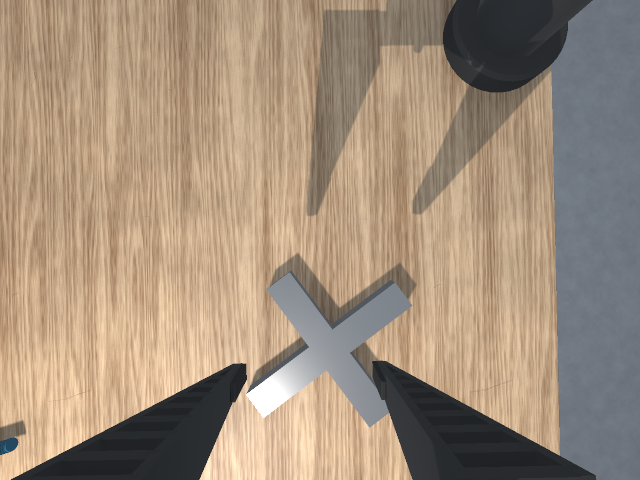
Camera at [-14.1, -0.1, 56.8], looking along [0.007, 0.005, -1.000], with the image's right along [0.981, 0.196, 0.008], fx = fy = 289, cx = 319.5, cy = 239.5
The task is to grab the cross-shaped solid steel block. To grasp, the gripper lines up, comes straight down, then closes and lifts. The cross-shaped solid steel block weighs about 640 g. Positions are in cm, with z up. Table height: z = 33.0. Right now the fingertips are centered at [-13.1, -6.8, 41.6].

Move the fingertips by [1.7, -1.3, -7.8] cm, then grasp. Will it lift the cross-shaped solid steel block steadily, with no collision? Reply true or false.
true

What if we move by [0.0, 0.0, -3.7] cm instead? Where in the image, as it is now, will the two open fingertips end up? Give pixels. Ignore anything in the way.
[260, 345] and [361, 343]

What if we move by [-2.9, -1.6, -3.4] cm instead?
[210, 363] and [313, 361]

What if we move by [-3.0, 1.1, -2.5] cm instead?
[211, 325] and [319, 323]

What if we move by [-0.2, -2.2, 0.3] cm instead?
[233, 415] and [361, 413]

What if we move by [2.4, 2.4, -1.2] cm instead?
[302, 329] and [417, 327]

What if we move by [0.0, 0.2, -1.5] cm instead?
[254, 356] and [367, 354]

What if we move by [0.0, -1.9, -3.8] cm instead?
[255, 373] and [355, 371]
